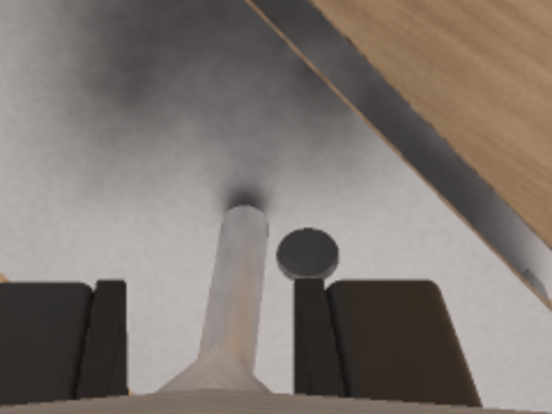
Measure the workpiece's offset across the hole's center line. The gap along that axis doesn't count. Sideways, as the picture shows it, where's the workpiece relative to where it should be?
Too far left
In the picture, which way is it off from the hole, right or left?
left
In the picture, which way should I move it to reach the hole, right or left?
right
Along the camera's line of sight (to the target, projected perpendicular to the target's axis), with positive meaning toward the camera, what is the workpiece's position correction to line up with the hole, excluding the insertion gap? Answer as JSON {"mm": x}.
{"mm": -4.5}
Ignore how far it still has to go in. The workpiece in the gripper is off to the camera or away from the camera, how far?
To the camera, 4.5 mm.
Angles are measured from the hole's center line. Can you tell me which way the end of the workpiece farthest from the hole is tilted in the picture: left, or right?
Left
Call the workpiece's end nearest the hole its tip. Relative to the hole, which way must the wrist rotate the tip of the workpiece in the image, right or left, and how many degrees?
Left, 3 degrees
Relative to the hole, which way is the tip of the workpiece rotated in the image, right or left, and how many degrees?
Right, 3 degrees
